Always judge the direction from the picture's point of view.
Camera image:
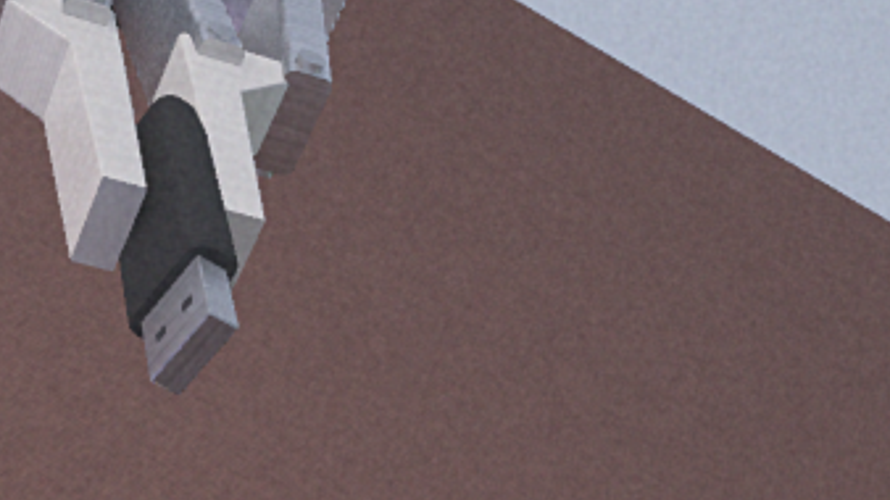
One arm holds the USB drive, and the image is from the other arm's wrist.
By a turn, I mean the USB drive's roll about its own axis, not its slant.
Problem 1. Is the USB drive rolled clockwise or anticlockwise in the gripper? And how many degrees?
Clockwise, 15.5 degrees

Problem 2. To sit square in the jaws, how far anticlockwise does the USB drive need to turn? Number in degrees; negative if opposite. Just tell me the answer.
15.5

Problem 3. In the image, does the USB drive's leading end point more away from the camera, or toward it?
Toward
